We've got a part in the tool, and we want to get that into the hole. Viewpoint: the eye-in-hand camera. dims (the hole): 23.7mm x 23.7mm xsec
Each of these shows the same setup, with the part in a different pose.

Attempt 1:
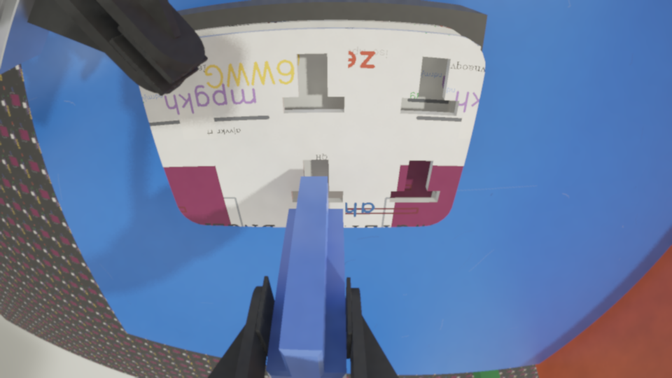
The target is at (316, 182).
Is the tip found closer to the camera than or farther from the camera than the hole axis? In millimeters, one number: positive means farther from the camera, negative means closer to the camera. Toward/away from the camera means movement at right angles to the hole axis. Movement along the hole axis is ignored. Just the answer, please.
0.0

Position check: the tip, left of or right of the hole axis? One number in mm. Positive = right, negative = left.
0.0

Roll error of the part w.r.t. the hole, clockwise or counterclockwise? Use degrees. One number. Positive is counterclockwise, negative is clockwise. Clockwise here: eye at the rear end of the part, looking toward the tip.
0

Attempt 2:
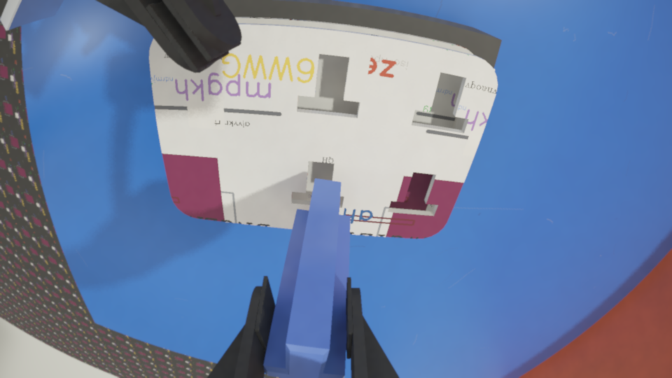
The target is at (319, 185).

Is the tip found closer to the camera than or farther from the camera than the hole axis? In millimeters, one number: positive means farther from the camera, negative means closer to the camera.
1.7

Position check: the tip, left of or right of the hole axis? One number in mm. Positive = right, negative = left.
3.0

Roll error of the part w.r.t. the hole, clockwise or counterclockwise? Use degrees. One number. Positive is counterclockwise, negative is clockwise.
0

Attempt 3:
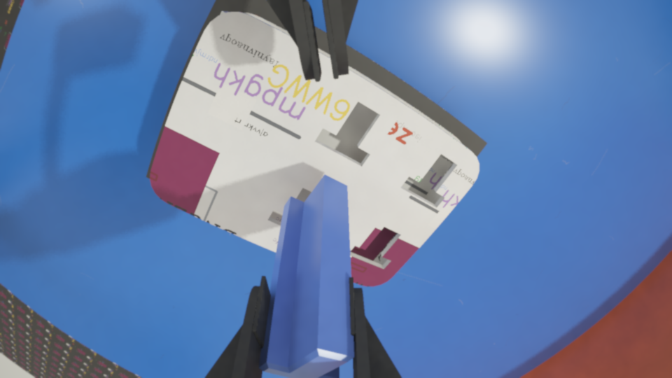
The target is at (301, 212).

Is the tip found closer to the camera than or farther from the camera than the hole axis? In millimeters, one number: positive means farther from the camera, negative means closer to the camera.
-14.2

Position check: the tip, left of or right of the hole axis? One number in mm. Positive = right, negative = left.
9.1

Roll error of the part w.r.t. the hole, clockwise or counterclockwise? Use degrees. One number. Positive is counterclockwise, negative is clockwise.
0

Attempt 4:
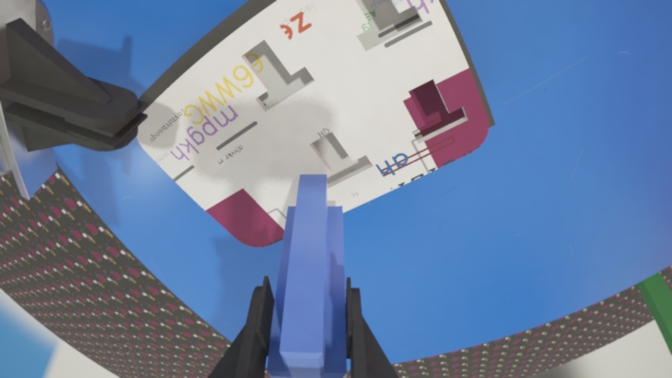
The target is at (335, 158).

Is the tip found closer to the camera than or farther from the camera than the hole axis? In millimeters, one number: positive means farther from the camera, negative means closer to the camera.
10.5

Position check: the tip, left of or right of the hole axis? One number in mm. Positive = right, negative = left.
-8.2

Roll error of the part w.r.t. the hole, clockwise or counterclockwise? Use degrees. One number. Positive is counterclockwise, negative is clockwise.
-32

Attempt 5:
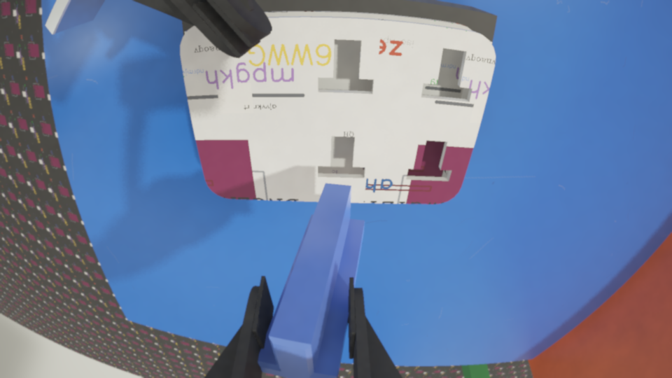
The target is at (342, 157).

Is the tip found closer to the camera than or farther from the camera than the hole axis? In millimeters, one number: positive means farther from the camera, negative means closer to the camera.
5.4

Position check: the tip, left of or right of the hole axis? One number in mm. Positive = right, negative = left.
-2.0

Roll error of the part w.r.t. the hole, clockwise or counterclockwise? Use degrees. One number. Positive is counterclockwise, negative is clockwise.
2

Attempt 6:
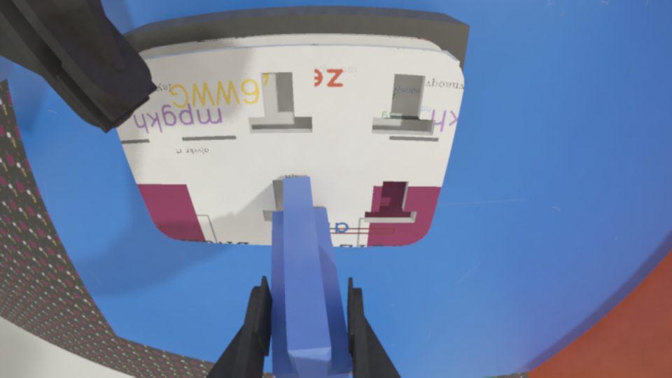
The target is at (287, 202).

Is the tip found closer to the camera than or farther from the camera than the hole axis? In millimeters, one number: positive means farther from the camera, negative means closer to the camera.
-4.7

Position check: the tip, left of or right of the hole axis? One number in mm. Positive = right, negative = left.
4.3

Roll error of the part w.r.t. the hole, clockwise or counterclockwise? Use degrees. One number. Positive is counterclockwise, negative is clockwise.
0
